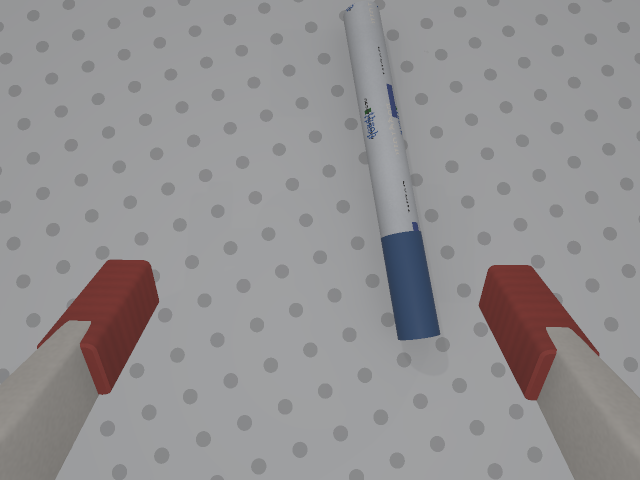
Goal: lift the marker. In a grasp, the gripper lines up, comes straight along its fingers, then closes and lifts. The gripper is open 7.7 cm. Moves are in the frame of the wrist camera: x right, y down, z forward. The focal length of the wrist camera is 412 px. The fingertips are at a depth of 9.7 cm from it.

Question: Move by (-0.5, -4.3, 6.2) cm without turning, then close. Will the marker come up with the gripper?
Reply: No
